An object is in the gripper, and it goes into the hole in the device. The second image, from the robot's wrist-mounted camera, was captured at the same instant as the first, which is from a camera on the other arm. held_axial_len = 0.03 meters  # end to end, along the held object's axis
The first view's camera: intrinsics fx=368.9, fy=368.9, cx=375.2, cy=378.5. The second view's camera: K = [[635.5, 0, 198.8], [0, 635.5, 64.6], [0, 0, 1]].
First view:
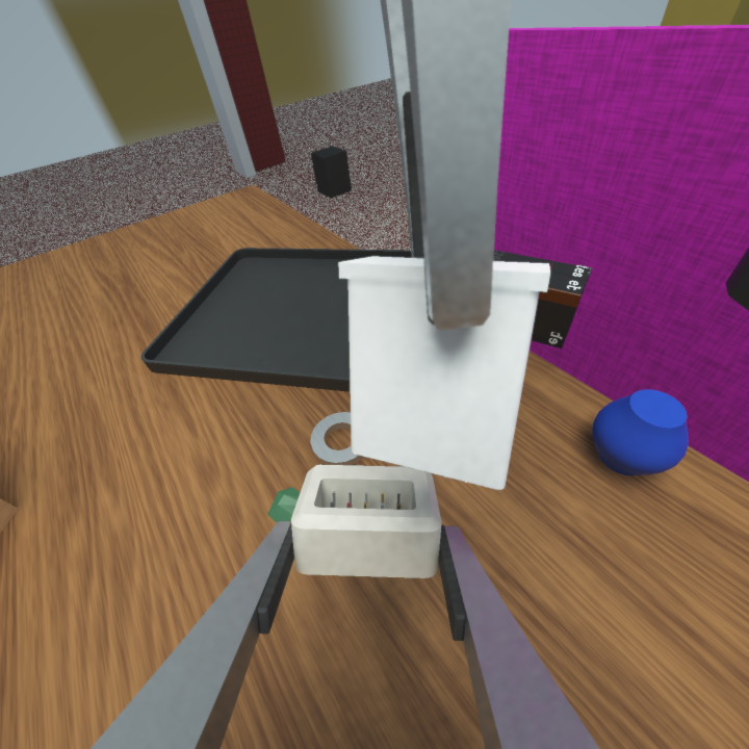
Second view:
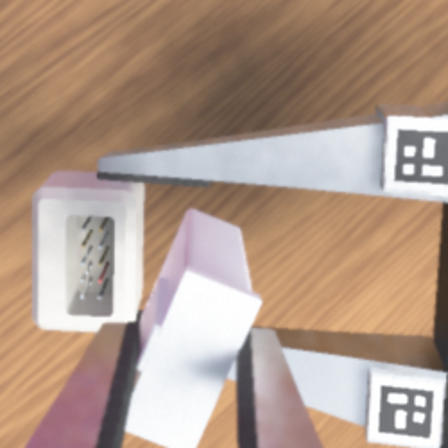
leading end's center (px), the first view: (430, 452)
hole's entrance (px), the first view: (365, 493)
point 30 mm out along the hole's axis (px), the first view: (366, 381)
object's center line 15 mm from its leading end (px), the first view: (436, 366)
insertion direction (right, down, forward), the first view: [-0.01, 0.94, 0.34]
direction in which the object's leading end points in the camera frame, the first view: [-0.01, 0.92, 0.38]
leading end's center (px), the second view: (190, 274)
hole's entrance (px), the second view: (89, 266)
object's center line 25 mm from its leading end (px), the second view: (189, 347)
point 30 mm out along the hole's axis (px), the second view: (56, 334)
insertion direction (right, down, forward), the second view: [0.04, -0.11, 0.99]
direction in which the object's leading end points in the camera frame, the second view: [-0.01, -0.11, 0.99]
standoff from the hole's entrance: 27 mm
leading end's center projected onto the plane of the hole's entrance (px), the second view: (196, 222)
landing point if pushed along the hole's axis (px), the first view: (421, 578)

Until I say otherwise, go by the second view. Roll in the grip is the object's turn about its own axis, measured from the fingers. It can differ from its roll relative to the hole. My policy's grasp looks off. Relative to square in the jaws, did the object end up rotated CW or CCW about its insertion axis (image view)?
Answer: CW

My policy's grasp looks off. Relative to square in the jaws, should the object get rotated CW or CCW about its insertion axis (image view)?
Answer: CCW

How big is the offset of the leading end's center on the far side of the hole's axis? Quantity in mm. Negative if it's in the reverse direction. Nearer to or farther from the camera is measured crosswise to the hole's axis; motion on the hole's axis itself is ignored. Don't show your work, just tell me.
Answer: -18

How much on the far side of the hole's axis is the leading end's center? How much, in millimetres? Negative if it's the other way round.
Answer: -18

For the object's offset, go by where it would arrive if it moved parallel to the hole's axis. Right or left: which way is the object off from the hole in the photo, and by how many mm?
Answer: Right, 21 mm

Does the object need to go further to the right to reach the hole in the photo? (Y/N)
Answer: N

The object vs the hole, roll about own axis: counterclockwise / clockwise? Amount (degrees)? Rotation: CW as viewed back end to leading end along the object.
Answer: clockwise, 21°

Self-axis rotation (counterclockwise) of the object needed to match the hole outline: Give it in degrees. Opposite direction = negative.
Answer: +21

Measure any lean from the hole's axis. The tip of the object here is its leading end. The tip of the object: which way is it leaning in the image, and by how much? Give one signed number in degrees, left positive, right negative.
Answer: 2°

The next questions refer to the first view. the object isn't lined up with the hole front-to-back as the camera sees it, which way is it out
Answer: forward, toward the camera

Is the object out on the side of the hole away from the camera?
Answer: No
